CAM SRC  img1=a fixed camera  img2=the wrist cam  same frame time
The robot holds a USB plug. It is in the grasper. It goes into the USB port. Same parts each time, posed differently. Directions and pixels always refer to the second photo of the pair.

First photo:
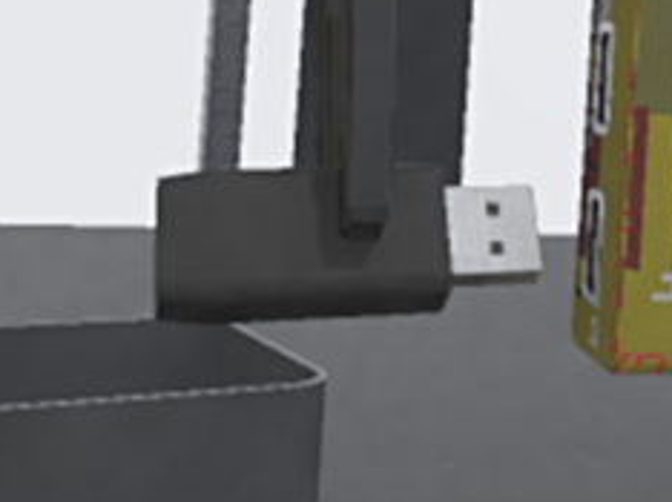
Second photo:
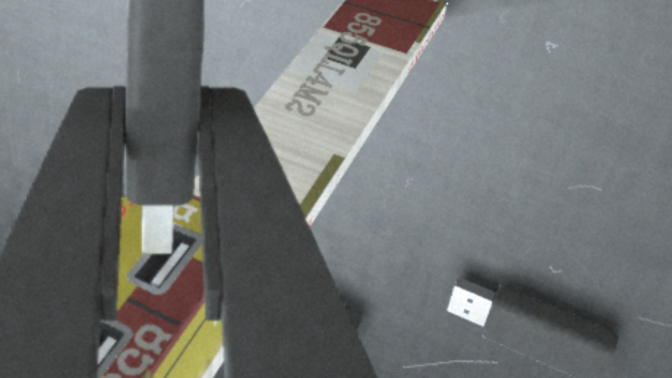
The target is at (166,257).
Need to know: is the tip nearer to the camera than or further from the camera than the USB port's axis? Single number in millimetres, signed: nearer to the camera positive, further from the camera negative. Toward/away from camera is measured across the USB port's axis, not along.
0.9
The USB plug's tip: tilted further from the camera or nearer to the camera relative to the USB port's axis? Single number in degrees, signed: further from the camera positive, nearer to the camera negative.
-3
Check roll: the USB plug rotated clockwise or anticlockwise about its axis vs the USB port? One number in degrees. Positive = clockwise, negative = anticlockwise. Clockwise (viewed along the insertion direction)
-32
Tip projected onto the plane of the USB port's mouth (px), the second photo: (156,262)

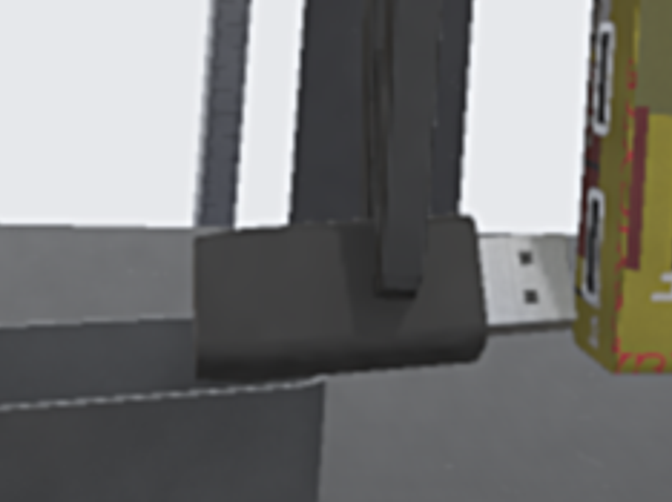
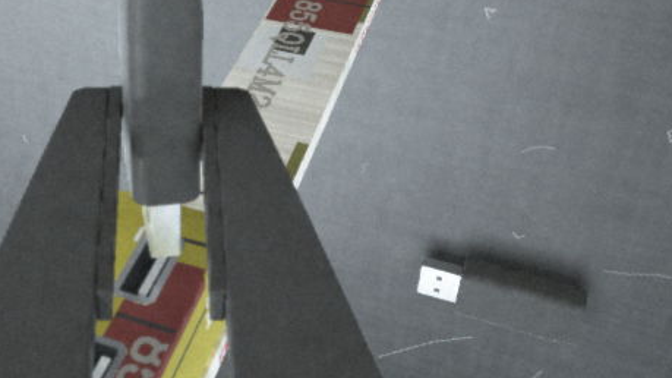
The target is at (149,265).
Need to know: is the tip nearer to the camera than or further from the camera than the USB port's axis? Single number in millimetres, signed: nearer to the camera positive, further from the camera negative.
-4.0
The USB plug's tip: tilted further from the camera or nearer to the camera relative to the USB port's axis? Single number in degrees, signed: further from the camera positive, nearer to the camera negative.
-4
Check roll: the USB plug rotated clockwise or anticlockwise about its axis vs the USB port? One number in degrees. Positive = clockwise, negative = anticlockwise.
-31
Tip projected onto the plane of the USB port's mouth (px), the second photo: (161,245)

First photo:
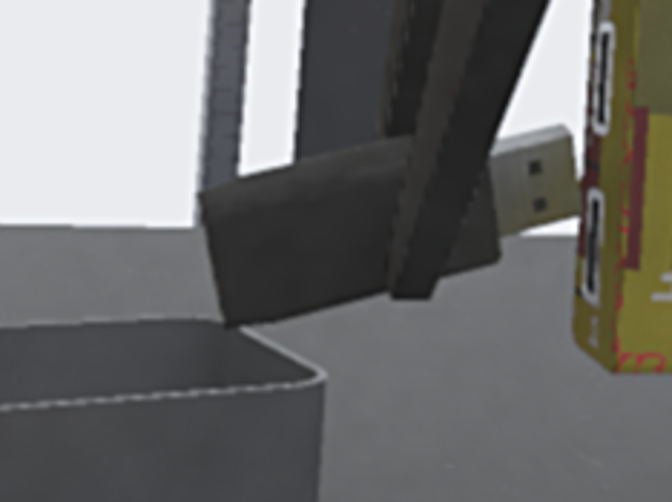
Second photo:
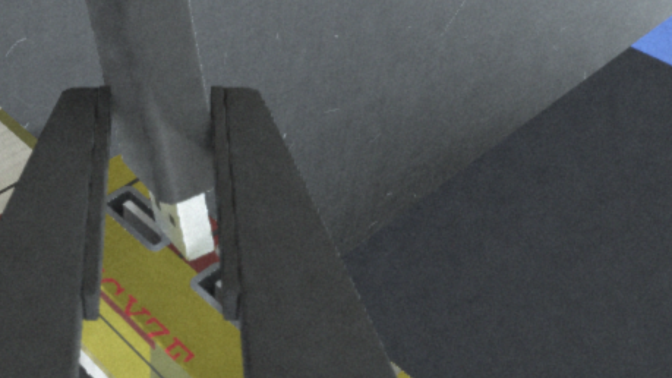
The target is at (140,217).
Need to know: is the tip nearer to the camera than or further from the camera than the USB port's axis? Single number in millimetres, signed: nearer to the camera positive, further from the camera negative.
7.1
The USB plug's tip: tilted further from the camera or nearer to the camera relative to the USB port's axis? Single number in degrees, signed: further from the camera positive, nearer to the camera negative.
-11
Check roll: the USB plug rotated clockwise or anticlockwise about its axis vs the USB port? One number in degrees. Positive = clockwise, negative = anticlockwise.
15
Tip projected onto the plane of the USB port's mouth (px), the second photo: (184,250)

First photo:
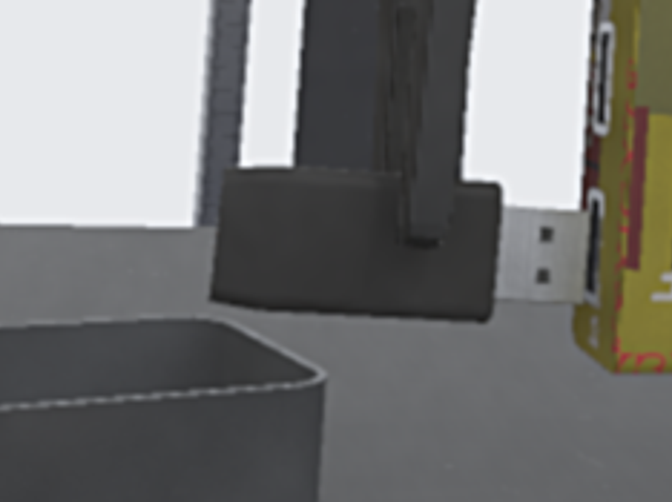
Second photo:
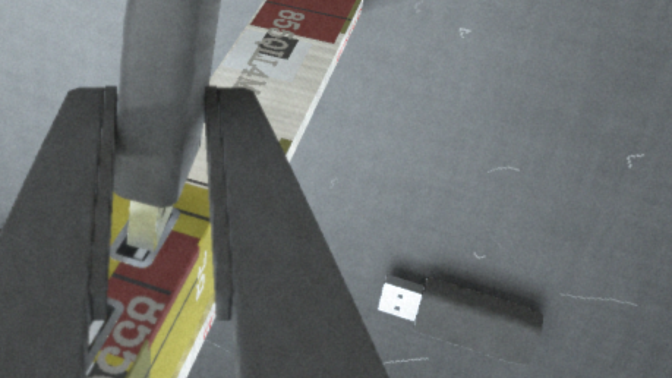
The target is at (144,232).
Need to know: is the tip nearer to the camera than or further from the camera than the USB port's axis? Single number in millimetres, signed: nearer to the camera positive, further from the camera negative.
-1.3
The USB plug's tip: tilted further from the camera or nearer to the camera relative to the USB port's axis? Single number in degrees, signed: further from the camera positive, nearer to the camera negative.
4
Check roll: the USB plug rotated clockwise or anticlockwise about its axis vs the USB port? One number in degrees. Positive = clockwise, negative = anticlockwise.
-6
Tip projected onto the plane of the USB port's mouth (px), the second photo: (151,227)

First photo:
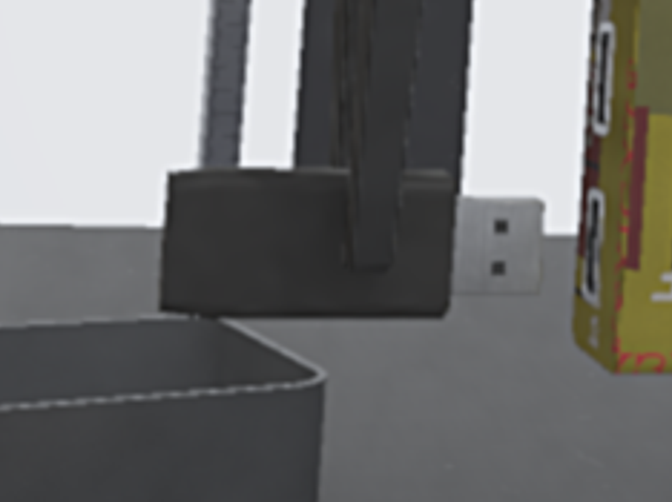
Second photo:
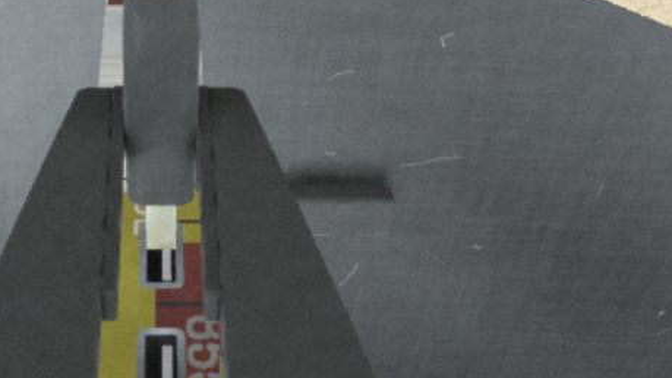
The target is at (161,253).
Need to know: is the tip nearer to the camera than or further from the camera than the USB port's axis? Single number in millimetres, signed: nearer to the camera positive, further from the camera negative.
0.0
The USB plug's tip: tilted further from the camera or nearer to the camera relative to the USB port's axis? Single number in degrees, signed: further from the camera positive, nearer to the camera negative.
0
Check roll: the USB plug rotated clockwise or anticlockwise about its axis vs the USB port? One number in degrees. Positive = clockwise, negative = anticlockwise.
0
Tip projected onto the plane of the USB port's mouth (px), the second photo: (161,253)
